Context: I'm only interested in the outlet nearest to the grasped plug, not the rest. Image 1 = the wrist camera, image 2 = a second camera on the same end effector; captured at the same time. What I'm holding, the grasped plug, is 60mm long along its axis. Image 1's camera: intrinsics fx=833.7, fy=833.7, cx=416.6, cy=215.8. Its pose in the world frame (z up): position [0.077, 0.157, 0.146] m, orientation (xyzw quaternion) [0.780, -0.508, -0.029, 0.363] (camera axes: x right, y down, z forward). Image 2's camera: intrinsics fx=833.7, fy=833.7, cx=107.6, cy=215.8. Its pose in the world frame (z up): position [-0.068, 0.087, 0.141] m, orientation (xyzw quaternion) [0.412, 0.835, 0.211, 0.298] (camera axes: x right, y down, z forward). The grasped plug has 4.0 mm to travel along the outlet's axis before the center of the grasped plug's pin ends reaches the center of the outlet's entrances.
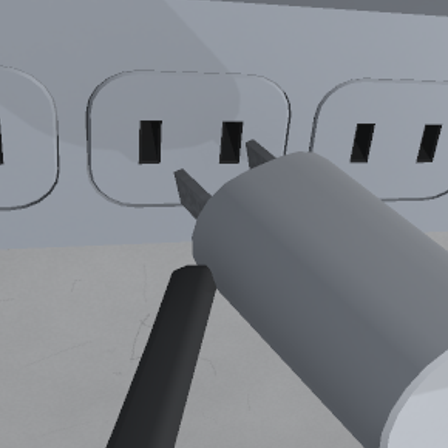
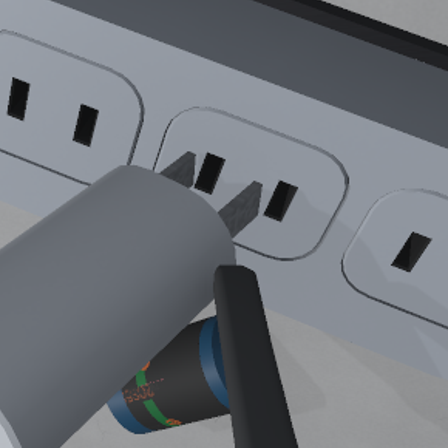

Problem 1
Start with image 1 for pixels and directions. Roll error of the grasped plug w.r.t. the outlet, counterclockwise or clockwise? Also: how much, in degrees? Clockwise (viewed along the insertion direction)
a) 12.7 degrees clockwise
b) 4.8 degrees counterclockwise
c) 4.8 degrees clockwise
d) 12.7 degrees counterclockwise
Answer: d
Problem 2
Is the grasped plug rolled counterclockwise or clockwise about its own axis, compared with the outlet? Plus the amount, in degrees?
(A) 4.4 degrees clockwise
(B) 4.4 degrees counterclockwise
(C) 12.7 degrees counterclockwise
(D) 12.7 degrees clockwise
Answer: C
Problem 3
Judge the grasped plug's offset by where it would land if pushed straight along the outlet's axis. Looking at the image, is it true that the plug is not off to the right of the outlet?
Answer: No
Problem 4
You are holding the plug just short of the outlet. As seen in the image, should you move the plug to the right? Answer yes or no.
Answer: No
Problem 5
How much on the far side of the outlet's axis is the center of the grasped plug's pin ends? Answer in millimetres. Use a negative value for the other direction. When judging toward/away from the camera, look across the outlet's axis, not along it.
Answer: +3.5
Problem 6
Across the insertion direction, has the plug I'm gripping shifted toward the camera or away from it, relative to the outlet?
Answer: It has shifted away from the camera.
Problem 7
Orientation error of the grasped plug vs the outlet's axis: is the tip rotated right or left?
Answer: left
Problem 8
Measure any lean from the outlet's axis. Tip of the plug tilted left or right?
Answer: Left
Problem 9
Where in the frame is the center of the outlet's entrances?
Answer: (191, 142)
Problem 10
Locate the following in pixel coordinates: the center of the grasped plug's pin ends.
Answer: (216, 170)
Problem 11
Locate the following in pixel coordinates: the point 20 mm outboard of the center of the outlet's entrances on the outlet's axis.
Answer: (208, 216)
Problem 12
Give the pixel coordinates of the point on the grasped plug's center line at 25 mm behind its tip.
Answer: (303, 248)
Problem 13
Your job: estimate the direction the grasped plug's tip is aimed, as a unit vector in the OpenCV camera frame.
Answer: [-0.64, -0.48, 0.60]
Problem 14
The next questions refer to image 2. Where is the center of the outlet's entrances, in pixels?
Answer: (244, 187)
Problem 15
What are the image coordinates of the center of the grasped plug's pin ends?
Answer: (224, 181)
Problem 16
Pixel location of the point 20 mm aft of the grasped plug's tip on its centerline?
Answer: (149, 243)
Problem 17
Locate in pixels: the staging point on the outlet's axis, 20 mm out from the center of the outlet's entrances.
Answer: (217, 263)
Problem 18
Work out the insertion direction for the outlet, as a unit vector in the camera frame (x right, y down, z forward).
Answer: [0.32, -0.60, 0.73]
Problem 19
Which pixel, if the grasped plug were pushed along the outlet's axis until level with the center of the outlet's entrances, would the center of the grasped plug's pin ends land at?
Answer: (229, 168)
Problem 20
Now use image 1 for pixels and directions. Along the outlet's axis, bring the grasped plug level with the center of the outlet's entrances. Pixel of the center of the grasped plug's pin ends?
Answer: (212, 156)
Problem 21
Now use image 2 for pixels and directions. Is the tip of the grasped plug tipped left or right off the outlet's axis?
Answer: right
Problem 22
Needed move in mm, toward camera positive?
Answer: -2.8 mm
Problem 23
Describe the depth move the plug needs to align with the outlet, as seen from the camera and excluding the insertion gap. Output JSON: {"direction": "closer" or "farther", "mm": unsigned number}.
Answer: {"direction": "farther", "mm": 2.8}
